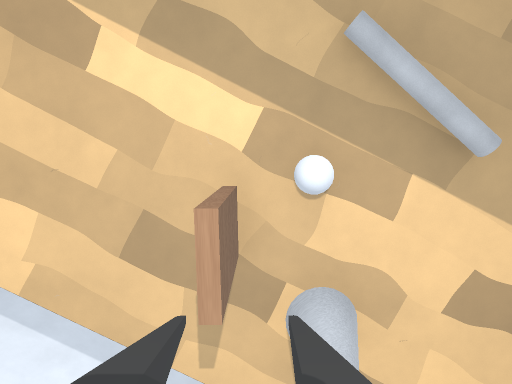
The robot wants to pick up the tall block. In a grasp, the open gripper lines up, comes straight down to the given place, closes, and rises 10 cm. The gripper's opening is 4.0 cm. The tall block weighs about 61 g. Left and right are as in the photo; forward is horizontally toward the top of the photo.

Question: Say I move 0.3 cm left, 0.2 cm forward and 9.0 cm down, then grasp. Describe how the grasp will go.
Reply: A finger hits the tall block on the way in.
